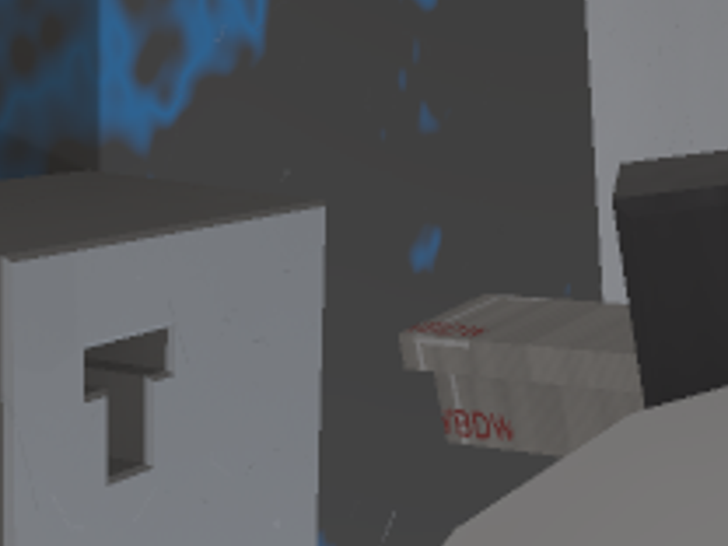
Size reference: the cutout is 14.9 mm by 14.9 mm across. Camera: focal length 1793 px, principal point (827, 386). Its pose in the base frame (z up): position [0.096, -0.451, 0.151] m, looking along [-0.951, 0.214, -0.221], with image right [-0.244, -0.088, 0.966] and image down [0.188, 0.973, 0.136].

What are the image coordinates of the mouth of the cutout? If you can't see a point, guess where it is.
(131, 405)

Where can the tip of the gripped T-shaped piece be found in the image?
(448, 372)

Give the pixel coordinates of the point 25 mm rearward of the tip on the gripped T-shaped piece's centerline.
(629, 391)

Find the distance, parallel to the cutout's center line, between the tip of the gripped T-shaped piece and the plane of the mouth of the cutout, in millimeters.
31.8 mm

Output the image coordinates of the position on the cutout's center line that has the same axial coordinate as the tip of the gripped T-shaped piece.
(398, 447)

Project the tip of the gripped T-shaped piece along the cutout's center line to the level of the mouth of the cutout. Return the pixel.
(191, 335)

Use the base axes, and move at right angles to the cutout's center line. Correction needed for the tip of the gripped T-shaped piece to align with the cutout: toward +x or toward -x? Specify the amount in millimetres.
+x, 11.1 mm

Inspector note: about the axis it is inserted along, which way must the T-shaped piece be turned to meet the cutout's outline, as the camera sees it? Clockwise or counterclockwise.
clockwise

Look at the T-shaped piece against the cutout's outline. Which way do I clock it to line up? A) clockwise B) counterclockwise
A

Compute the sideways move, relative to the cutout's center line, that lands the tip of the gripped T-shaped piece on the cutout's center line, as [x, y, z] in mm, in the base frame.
[11.1, 6.0, 0.0]

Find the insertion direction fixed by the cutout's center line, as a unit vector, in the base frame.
[0.00, 0.00, -1.00]

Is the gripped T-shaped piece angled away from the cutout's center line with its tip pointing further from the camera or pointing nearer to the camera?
Further

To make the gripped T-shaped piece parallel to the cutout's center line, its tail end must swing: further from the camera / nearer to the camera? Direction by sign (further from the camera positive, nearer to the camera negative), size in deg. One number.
18

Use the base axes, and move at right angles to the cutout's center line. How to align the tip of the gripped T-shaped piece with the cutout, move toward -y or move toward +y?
+y

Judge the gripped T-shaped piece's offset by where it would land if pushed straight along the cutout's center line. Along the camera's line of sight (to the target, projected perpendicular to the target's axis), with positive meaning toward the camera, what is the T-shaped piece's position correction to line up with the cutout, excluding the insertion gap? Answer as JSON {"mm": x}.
{"mm": 9.1}

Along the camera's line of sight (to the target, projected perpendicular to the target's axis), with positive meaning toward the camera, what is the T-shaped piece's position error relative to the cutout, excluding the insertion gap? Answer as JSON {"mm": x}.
{"mm": -9.1}
